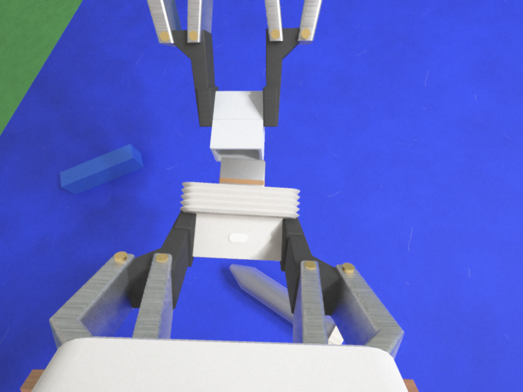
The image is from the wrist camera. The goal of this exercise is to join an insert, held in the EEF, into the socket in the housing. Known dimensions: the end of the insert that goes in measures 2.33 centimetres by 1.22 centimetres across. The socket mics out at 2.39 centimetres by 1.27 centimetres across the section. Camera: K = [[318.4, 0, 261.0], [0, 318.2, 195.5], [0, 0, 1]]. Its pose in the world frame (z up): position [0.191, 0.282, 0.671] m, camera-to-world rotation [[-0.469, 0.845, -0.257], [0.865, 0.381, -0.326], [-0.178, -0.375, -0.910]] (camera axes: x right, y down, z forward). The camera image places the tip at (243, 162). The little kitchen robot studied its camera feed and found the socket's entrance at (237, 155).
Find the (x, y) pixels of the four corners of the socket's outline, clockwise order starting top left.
(214, 149), (258, 150), (259, 160), (218, 160)

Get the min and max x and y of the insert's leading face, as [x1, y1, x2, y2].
[222, 157, 264, 166]

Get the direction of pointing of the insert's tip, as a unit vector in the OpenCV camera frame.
[0.05, -0.98, 0.21]

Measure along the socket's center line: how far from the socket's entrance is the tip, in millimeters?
6.6 mm

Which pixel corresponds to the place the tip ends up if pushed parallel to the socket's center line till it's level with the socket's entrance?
(244, 151)

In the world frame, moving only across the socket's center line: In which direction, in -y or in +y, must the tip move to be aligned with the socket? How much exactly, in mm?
4.3 mm -y

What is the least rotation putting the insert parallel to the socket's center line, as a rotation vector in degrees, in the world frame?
[3, -7, 2]

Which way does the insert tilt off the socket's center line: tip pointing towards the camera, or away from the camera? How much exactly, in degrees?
8° towards

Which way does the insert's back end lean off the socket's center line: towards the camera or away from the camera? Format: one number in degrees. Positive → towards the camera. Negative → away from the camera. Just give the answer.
-8

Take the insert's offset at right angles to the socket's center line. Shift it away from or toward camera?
Away

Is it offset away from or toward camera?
Toward

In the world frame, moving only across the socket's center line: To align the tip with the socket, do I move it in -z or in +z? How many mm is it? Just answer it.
4.7 mm -z

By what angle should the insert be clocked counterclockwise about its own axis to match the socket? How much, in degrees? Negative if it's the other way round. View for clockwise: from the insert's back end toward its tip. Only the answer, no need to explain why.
8

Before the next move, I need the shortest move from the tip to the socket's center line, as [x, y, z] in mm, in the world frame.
[1.9, -4.3, -4.7]
